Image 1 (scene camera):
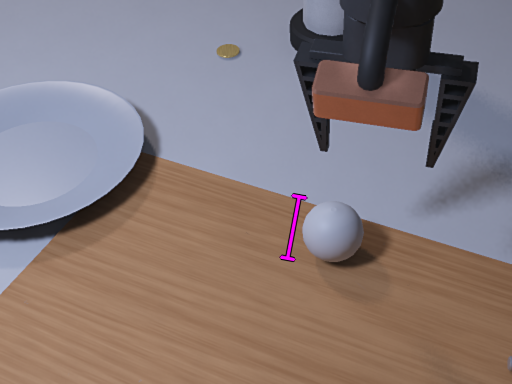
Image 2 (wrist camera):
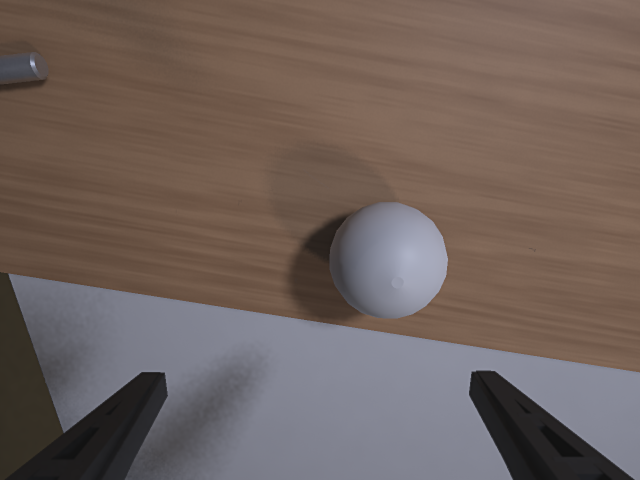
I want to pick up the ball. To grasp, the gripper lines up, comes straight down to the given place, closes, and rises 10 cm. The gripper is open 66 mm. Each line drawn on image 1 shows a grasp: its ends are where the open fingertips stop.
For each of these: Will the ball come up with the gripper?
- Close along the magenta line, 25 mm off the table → No.
